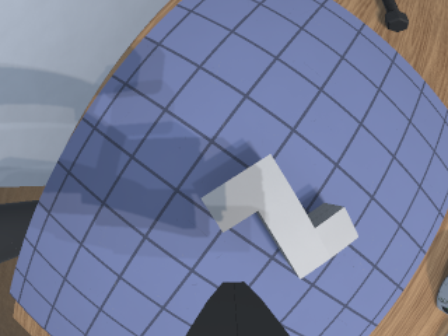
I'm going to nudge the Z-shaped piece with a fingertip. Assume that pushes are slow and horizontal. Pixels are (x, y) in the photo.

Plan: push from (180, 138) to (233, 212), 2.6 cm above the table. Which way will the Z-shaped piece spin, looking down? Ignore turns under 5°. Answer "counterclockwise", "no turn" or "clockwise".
counterclockwise
